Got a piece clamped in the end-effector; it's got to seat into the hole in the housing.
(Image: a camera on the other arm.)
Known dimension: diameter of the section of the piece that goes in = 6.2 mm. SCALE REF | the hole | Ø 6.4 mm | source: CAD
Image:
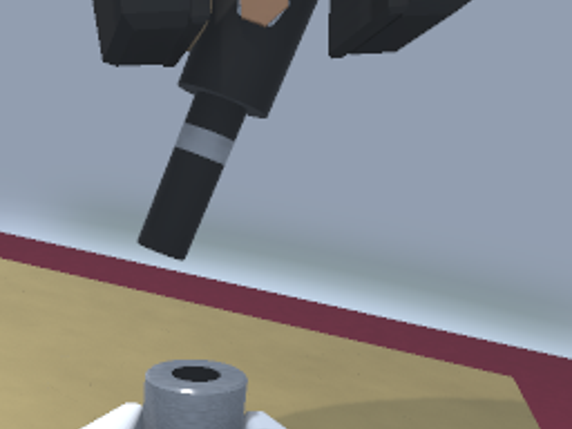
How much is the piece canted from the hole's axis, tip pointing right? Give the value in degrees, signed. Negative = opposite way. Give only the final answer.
-20
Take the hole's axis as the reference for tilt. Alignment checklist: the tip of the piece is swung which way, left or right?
left
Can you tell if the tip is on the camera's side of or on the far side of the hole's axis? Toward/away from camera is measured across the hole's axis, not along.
camera's side
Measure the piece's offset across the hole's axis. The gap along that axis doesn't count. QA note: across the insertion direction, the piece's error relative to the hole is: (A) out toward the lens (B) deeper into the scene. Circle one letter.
A
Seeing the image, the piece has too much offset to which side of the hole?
The left
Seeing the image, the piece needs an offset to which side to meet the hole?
The right
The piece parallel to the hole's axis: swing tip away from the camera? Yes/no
yes
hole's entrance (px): [196, 373]
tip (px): [160, 251]
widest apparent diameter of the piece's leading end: 51 px
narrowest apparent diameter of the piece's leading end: 4 px
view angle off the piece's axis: 86 degrees
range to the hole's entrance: 10.6 cm
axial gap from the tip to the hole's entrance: 16.4 mm
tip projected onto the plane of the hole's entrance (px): [152, 382]
